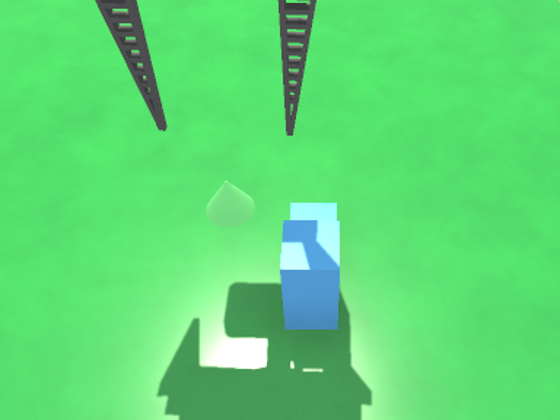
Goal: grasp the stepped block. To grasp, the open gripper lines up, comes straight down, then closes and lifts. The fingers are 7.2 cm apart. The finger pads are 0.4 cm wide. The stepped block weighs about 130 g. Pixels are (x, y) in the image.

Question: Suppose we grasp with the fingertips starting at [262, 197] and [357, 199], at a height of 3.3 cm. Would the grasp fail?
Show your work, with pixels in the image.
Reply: Way in: clear.
Between the pads: nothing. They close 1.6 cm short of it.
Answer: Yes
